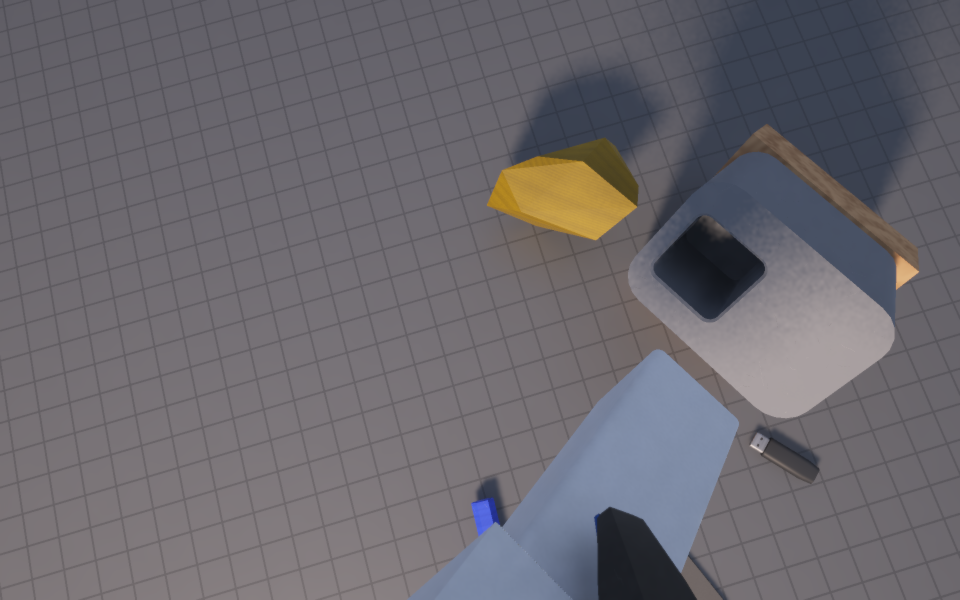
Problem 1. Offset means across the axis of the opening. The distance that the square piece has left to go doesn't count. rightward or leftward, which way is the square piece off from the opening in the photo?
rightward

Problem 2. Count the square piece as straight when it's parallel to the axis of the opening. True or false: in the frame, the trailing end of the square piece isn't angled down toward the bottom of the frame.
False

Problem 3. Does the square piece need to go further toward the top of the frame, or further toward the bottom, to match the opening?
Further toward the top

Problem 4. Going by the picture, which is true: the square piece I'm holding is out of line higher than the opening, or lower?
lower

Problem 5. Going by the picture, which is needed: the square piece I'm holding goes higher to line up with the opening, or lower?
higher
